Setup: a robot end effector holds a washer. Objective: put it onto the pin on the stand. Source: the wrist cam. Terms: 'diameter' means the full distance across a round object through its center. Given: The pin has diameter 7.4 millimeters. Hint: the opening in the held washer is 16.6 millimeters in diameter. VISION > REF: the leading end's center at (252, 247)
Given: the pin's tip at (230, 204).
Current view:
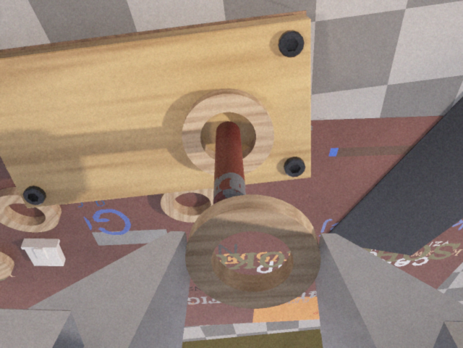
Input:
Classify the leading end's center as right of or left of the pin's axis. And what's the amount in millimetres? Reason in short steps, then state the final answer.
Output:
Leading end at (252, 247), pin at (230, 204)
Gap along the axis ≈ 6.1 mm
Pushed straight on, it lands at (250, 228)
Its miss has a component of 18.8 px right
Scale that way ≈ 4.47 px/mm
Offset = 18.8 / 4.47 = 4.2 mm
Answer: Right, 4.2 mm
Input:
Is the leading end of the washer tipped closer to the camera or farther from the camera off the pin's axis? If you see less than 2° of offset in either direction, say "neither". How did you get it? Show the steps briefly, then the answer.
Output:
If it were straight, the washer would be seen about 43° from end-on
It's seen about 42° from end-on
Its tail end leans 43 - 42 = 1° closer to the camera, so its leading end points farther from the camera
Answer: neither
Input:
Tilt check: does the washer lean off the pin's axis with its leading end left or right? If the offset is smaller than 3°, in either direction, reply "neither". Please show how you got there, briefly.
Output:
Leading end at (252, 247)
10 mm back along its center line: (252, 283)
If it were straight, that would be at (255, 283)
The difference has a component of 3.8 px left
At about 5.26 px/mm, that's 3.8 / 5.26 = 0.7 mm
Its tail end leans asin(0.7 / 10) = 4° that way, so its leading end points right
Answer: Right
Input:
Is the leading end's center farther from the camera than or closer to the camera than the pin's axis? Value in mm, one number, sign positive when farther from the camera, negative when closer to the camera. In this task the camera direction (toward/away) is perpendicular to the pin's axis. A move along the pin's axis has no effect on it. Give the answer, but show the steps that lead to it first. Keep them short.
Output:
Leading end at (252, 247), pin at (230, 204)
Gap along the axis ≈ 6.1 mm
Pushed straight on, it lands at (250, 228)
Its miss has a component of 24.7 px farther from the camera
Scale that way ≈ 3.54 px/mm
Offset = 24.7 / 3.54 = 7.0 mm
Answer: 7.0
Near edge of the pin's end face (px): (229, 193)
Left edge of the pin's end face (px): (216, 205)
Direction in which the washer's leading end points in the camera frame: [0.05, -0.51, 0.86]
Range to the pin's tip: 7.9 cm
